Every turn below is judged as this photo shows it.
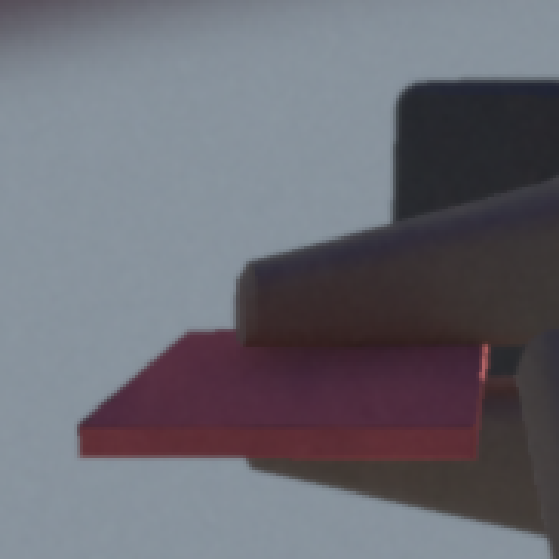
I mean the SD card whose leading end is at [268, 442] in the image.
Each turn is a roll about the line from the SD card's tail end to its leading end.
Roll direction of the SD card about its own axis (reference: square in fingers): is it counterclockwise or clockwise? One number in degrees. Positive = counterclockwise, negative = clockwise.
4.1
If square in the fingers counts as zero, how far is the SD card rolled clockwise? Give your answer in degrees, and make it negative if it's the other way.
-4.1
